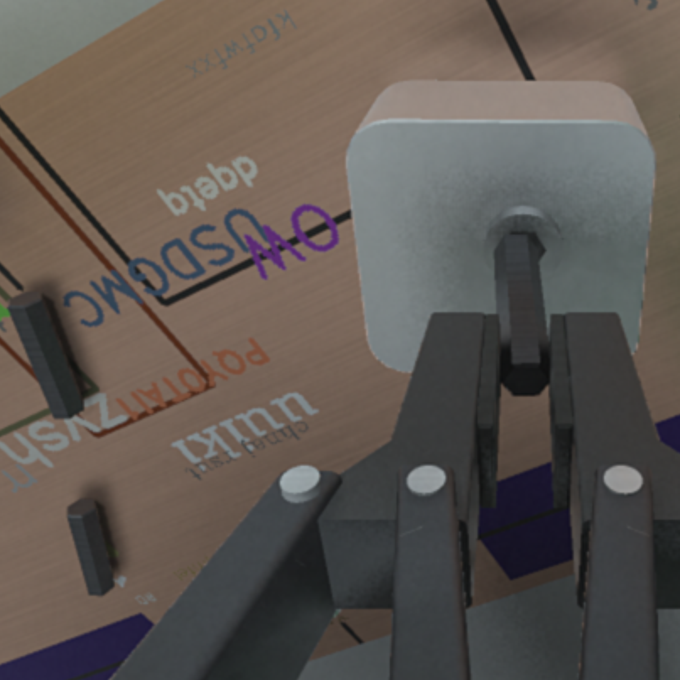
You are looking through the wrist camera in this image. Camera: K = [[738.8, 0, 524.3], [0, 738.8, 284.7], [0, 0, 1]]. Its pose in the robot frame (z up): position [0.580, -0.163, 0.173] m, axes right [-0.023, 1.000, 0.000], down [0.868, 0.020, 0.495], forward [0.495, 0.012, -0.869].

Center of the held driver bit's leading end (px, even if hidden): (515, 248)
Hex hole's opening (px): (523, 250)
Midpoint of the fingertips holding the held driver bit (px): (524, 351)
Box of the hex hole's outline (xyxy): [500, 232, 545, 268]
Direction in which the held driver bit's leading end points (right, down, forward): [-0.06, -0.62, 0.78]
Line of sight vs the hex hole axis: 27.0°
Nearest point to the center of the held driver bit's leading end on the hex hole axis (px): (523, 254)
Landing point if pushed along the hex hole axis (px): (515, 245)
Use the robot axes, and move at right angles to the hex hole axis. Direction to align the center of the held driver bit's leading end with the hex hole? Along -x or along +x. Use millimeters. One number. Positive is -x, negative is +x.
-1.3
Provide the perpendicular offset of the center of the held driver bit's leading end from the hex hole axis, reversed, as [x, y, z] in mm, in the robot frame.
[1.3, 1.6, 0.0]
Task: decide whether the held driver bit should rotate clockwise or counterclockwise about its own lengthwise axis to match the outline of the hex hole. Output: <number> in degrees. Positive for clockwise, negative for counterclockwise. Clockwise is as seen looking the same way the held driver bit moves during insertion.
0.3
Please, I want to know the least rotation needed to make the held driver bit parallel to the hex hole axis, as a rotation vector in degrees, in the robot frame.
[3, -9, 0]
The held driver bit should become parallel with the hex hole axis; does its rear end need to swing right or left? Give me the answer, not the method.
Left
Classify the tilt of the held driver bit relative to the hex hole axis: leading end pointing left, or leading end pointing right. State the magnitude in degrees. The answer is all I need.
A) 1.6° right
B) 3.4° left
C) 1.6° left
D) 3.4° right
B
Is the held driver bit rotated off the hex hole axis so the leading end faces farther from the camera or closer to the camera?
Closer
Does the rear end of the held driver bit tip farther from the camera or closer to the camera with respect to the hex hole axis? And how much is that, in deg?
Farther, 8.6°
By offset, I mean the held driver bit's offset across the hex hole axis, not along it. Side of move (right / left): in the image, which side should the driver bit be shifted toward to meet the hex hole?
Right
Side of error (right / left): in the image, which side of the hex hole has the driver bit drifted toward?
Left
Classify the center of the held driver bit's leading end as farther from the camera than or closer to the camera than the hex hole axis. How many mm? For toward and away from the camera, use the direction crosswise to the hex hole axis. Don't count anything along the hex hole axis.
Closer, 1.3 mm
